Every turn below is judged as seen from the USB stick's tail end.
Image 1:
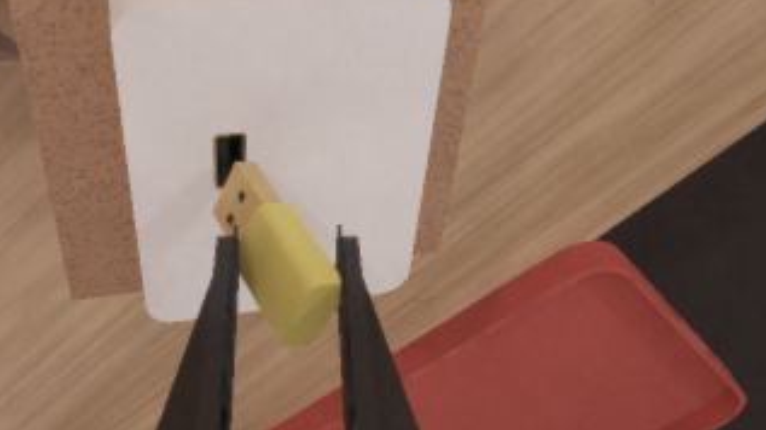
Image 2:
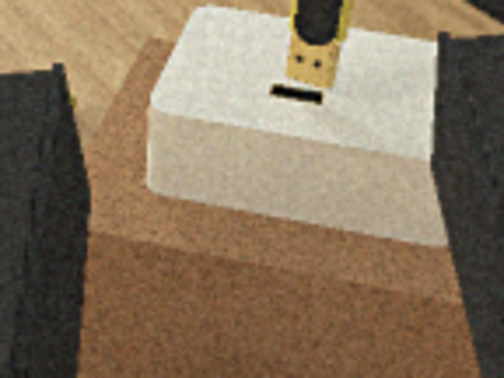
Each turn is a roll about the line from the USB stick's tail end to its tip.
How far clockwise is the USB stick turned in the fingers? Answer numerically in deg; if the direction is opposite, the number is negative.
26
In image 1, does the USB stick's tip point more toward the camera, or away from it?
Away
